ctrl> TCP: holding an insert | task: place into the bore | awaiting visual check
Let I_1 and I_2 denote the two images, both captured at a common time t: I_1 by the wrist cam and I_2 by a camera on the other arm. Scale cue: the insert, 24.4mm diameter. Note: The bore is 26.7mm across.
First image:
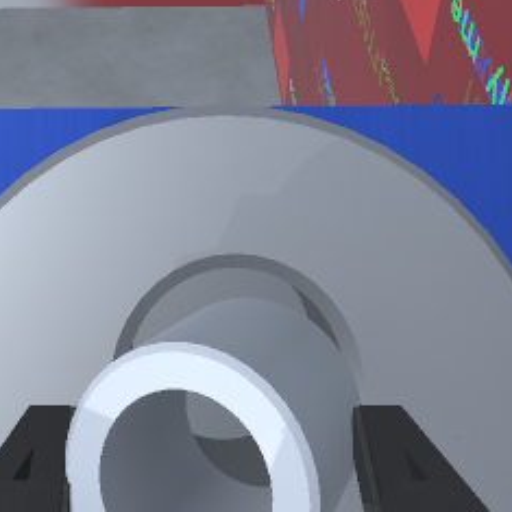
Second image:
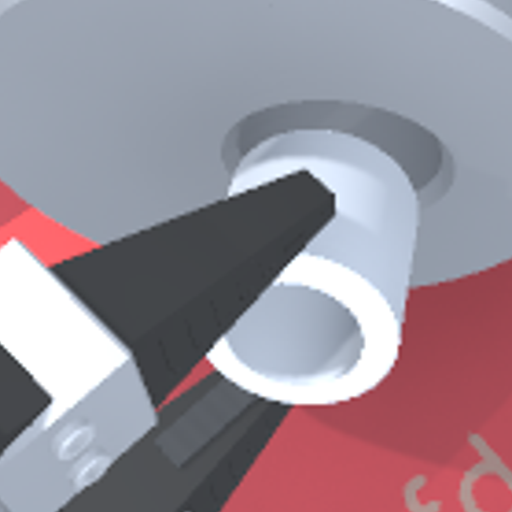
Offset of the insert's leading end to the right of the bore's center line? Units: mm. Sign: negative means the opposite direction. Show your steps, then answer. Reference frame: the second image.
Leading end at [324, 206], bore at [338, 165]
Gap along the axis ≈ 5.3 mm
Pushed straight in, it lands at [328, 170]
Its miss has a component of 9.7 px left
Scale that way ≈ 7.72 px/mm
Offset = 9.7 / 7.72 = 1.3 mm
So: -1.3
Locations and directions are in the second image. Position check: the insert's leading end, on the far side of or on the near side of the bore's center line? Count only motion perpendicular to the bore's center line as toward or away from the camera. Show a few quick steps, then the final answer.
The second image: leading end at [324, 206], bore at [338, 165]
The first image: leading end at [254, 409], bore at [237, 385]
Let g be the gap along the axis, d the offset away from the second image's camera, and s the offset to the right in the second image
s ≈ -1.3 mm
In the second image it looks 5.4 mm out along the axis: 0.86 g + 0.51 d = 5.4
In the first image it looks 0.9 mm across the axis (right is positive): 0.91 d + 0.42 s = 0.9
Solving: g = 5.3 mm, d = 1.6 mm
So: Far side
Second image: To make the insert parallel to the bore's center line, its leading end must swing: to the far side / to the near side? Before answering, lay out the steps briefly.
If it were straight, the insert would be seen about 61° from end-on
It's seen about 40° from end-on
Its tail end leans 61 - 40 = 21° to the near side, so its leading end points to the far side
So: Near side
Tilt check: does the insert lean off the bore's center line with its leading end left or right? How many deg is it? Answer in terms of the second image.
Right, 5°
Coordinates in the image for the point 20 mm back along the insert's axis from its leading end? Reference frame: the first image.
[195, 472]
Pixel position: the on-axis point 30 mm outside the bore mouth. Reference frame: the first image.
[266, 465]
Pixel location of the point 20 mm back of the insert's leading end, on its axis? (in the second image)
[298, 314]
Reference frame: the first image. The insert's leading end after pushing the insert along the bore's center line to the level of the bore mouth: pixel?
[249, 397]
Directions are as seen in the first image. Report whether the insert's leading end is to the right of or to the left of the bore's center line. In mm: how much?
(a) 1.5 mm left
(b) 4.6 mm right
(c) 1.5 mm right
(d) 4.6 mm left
c
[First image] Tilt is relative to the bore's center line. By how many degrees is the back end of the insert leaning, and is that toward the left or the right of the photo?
21°, toward the left.
